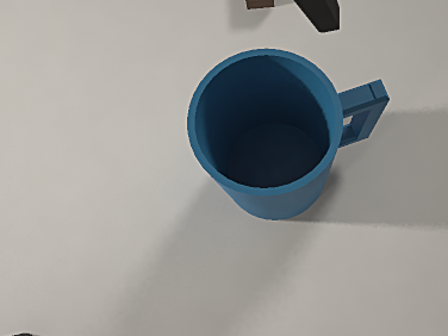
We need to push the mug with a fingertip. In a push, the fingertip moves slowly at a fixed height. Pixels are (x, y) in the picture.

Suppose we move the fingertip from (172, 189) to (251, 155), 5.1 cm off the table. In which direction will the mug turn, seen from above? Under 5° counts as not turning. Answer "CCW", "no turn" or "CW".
no turn

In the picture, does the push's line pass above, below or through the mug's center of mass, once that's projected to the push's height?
Through it

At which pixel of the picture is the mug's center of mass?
(282, 148)

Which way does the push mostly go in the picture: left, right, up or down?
right
